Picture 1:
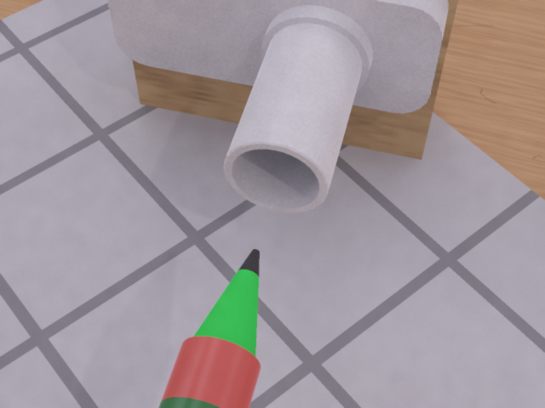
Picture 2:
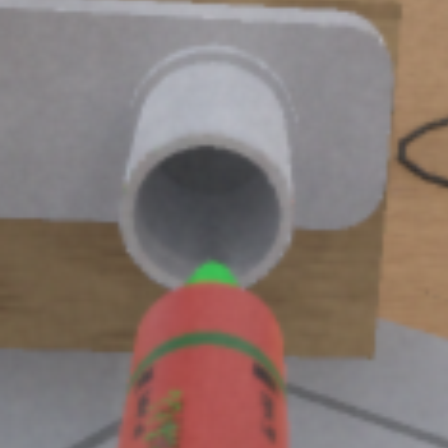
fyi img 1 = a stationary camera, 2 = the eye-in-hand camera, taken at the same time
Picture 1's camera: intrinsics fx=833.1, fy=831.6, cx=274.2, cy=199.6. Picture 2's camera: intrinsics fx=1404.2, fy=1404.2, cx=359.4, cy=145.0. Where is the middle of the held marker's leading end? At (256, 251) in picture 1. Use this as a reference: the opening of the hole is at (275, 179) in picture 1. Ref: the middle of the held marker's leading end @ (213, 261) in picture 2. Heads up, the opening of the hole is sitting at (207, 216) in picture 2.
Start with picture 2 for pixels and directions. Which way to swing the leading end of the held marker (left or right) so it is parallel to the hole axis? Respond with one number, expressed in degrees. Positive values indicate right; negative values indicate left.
0
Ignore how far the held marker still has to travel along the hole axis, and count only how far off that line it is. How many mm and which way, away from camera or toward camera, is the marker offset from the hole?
1.8 mm toward the camera.
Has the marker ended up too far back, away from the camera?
No
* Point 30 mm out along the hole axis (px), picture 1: (241, 280)
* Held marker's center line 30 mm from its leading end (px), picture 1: (217, 367)
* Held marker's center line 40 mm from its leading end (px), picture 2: (207, 398)
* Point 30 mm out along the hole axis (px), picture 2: (202, 294)
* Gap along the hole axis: 22.8 mm
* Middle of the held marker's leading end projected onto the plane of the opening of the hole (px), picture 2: (216, 205)
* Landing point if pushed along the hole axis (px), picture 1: (280, 176)
